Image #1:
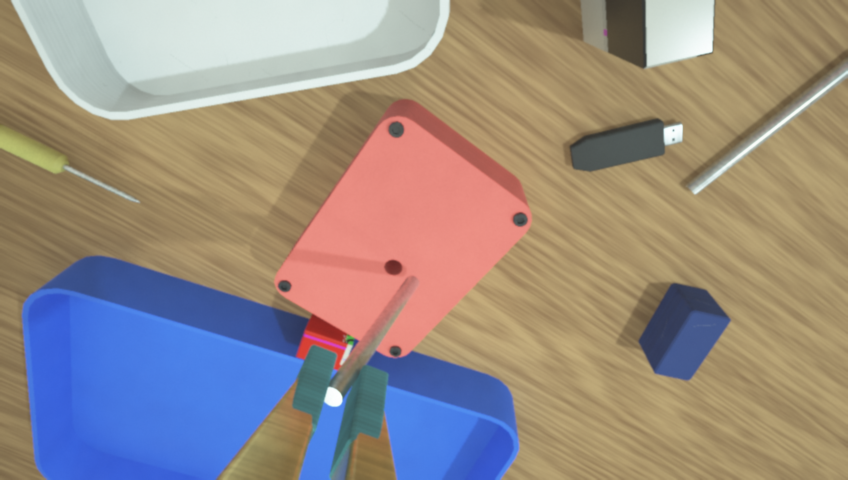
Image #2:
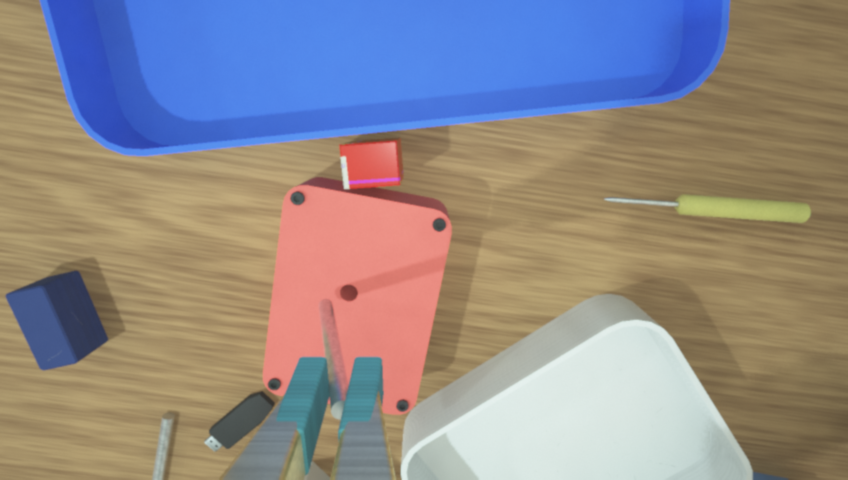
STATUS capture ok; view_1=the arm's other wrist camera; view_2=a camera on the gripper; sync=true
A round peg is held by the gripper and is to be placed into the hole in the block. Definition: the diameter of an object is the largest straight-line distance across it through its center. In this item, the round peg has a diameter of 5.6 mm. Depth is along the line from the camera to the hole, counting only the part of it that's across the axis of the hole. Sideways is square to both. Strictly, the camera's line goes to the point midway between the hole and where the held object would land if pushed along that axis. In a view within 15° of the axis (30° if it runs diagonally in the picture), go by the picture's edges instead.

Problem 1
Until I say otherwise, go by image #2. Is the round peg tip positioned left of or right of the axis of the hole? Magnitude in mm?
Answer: 6.2 mm left

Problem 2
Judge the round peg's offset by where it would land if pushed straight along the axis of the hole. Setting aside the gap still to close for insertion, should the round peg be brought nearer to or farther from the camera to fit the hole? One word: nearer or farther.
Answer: nearer

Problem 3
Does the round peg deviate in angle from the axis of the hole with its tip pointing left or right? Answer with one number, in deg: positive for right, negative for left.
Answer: -14

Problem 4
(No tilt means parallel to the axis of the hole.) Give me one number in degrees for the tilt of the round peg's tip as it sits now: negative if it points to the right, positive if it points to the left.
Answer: +14°
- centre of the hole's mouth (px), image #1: (393, 267)
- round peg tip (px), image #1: (412, 282)
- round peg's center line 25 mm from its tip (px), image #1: (390, 313)
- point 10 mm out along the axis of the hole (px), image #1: (390, 281)
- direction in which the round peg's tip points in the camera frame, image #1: [0.28, -0.34, 0.90]
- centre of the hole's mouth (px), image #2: (348, 293)
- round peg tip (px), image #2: (325, 305)
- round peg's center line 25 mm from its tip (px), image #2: (330, 333)
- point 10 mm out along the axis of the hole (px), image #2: (344, 302)
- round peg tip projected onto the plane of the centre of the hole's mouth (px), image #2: (329, 298)
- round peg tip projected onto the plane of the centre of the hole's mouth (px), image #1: (414, 271)
